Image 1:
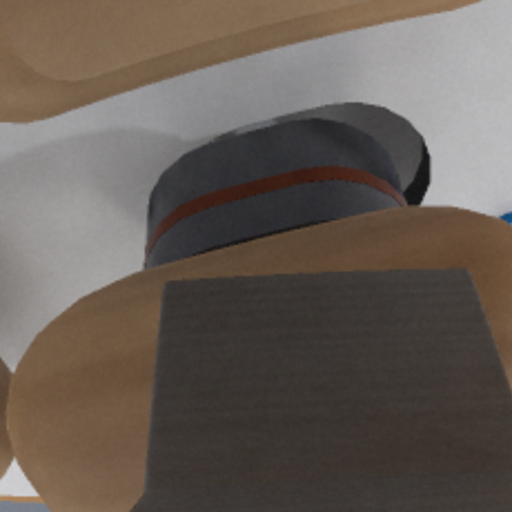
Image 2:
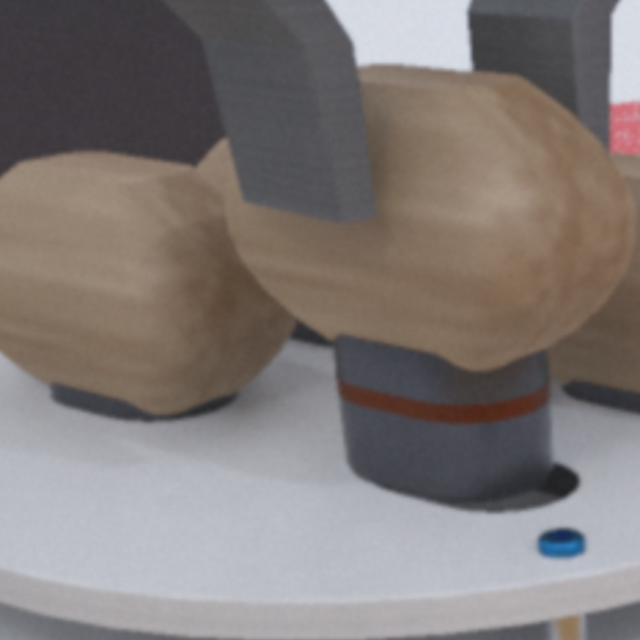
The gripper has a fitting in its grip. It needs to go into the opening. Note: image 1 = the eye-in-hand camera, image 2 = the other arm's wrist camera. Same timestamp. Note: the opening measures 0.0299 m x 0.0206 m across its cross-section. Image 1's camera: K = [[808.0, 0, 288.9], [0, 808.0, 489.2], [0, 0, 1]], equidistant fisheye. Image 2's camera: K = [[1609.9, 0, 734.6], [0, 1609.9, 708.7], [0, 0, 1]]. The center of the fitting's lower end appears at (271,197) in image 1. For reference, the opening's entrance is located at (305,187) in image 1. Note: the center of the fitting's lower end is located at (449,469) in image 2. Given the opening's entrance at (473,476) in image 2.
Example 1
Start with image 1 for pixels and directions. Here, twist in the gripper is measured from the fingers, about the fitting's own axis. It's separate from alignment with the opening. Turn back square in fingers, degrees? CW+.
+13°
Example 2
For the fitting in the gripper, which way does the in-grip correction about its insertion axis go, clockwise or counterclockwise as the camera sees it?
clockwise
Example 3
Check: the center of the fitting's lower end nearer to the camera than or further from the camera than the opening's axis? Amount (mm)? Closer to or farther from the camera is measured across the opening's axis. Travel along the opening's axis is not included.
Further, 0.5 mm
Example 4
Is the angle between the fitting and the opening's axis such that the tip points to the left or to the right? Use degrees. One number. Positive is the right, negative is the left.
0
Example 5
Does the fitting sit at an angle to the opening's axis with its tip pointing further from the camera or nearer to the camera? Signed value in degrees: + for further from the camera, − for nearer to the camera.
0
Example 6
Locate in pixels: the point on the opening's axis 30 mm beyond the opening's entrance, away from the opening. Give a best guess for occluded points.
(340,377)
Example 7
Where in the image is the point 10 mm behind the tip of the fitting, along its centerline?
(279,250)
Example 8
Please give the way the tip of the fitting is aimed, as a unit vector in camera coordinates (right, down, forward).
[-0.09, -0.83, 0.55]
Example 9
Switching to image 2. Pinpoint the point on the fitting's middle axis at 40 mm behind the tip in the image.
(424,156)
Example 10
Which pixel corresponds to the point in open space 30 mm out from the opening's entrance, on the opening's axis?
(457,245)
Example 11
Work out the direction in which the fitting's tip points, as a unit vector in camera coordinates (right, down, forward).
[-0.01, 0.87, 0.49]
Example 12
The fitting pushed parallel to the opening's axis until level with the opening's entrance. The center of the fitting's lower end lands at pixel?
(449,470)
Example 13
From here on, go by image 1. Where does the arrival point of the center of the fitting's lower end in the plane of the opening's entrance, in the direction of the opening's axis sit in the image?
(271,196)
